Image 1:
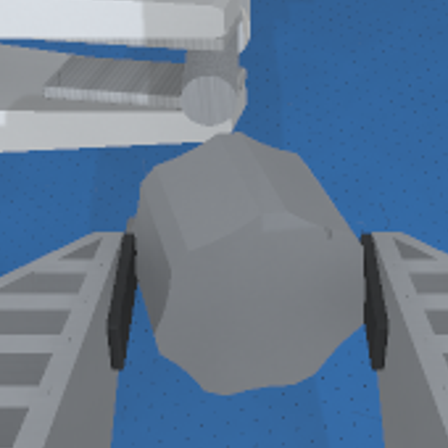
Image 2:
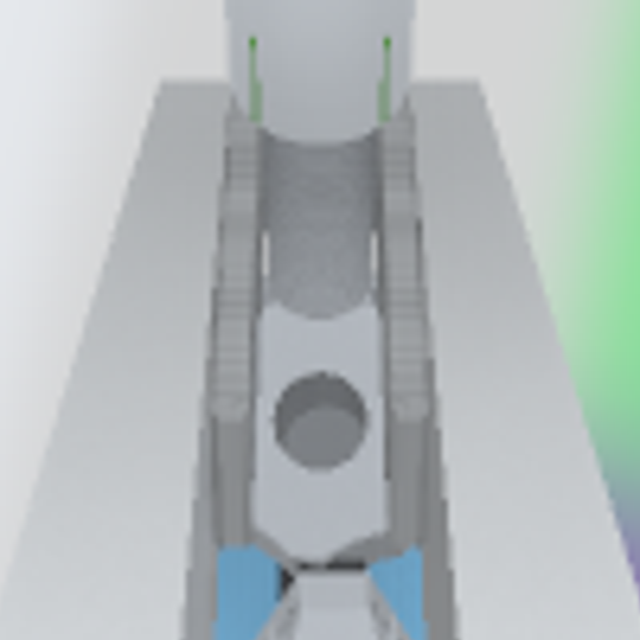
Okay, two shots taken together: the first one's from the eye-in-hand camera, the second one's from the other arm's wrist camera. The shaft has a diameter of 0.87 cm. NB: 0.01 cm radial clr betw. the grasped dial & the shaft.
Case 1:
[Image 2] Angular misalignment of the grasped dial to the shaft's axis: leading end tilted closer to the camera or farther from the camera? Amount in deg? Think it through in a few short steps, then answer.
Leading end at (320,420)
10 mm back along its center line: (324,441)
If it were straight, that would be at (320,469)
The difference has a component of 26.4 px farther from the camera
At about 9.65 px/mm, that's 26.4 / 9.65 = 2.7 mm
Its back end leans asin(2.7 / 10) = 16° that way, so its leading end points closer to the camera
=> 16° closer
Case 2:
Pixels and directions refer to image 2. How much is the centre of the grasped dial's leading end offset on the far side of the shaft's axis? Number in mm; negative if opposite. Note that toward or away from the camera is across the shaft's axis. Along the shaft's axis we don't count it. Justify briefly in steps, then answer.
Image 2: leading end at (320,420), shaft at (319,272)
Image 1: leading end at (224,220), shaft at (208,101)
Let g be the gap along the axis, d the offset away from image 2's camera, and s the offset to the right in image 2
s ≈ 0.0 mm
In image 2 it looks 13.6 mm out along the axis: 0.52 g - 0.85 d = 13.6
In image 1 it looks 3.0 mm across the axis (right is positive): 0.99 d - 0.14 s = 3.0
Solving: g = 31.1 mm, d = 3.0 mm
=> 3.0
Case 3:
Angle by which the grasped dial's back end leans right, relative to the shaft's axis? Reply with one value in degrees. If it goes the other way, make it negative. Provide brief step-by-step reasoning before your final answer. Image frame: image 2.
Leading end at (320,420)
10 mm back along its center line: (324,441)
If it were straight, that would be at (320,469)
The difference has a component of 4.0 px right
At about 10.1 px/mm, that's 4.0 / 10.1 = 0.4 mm
Its back end leans asin(0.4 / 10) = 2° that way, so its leading end points left
=> 2
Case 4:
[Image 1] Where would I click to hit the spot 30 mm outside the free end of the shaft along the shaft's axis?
(200,216)
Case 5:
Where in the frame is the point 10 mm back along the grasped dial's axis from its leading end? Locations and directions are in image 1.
(245,266)
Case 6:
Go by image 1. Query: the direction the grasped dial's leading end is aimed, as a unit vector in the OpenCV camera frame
[-0.27, -0.51, 0.81]
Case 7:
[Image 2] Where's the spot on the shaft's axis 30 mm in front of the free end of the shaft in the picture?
(319,446)
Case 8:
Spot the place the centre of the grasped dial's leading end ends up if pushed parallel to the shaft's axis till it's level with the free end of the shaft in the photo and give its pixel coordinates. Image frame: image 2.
(320,240)
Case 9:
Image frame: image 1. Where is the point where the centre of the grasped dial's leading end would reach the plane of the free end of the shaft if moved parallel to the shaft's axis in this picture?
(228,100)
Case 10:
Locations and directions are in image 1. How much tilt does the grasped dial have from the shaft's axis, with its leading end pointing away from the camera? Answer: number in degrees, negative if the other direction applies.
4
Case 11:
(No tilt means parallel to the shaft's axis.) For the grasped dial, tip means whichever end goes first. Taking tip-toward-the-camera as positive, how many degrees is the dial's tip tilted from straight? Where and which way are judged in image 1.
-4 degrees
